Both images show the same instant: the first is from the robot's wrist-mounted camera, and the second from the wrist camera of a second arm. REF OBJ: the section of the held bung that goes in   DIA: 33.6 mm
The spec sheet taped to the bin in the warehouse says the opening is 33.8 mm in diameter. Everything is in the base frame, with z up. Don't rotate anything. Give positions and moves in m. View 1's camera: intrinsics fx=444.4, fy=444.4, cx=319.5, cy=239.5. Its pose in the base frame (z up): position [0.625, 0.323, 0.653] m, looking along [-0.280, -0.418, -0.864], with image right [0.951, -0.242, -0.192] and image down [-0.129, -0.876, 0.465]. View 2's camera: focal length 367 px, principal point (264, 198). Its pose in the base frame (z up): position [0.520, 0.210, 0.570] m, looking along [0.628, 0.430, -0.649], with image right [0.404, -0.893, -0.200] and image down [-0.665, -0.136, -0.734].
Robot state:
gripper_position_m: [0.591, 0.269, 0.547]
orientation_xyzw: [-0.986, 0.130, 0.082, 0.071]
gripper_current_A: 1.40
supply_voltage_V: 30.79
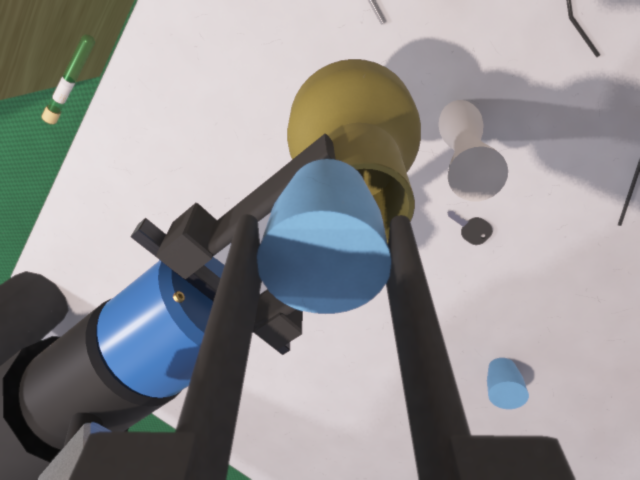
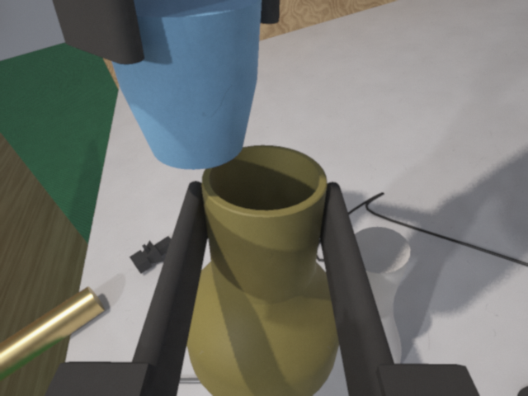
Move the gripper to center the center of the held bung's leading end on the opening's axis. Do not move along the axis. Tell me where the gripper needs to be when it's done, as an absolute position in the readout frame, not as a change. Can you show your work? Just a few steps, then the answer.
Now at [0.591, 0.269, 0.547]
Move by [0.009, -0.016, -0.004]
x: 0.591 + 0.009 = 0.600
y: 0.269 - 0.016 = 0.253
z: 0.547 - 0.004 = 0.543
Answer: [0.600, 0.253, 0.543]

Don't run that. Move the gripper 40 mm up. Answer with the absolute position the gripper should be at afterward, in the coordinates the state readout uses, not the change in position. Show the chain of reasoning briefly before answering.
Now at [0.591, 0.269, 0.547]
Move by [0.000, 0.000, 0.040]
x: 0.591 + 0.000 = 0.591
y: 0.269 + 0.000 = 0.269
z: 0.547 + 0.040 = 0.587
Answer: [0.591, 0.269, 0.587]
